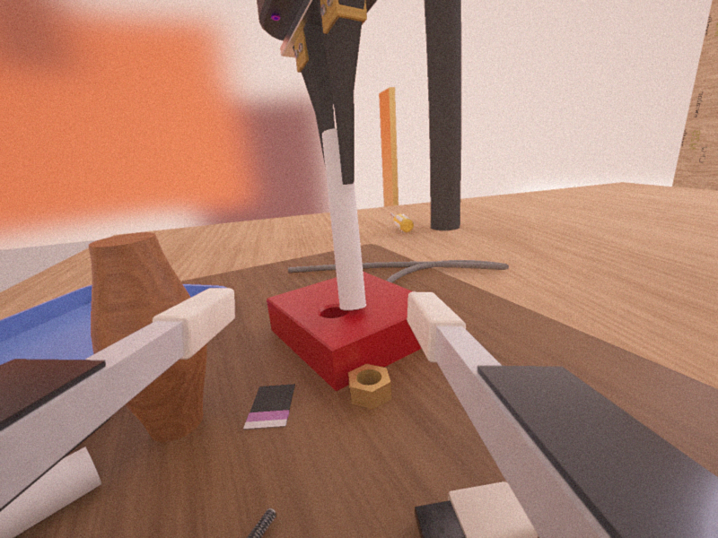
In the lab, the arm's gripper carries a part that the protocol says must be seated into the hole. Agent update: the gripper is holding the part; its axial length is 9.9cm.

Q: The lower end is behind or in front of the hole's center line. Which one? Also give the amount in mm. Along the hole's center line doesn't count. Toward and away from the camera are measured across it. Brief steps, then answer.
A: Lower end at (353, 306), hole at (333, 310)
Gap along the axis ≈ 2.8 mm
Pushed straight in, it lands at (353, 310)
Its miss has a component of 2.0 px toward the viewer
Scale that way ≈ 0.73 px/mm
Offset = 2.0 / 0.73 = 2.7 mm
Answer: 2.7 mm in front

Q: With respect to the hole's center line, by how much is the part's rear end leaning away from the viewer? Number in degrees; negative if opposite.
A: 13
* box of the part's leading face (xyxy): [340, 303, 366, 309]
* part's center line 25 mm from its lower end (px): (348, 264)
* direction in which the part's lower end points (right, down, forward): [0.10, 0.99, 0.11]
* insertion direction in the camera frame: [0.07, 0.94, 0.33]
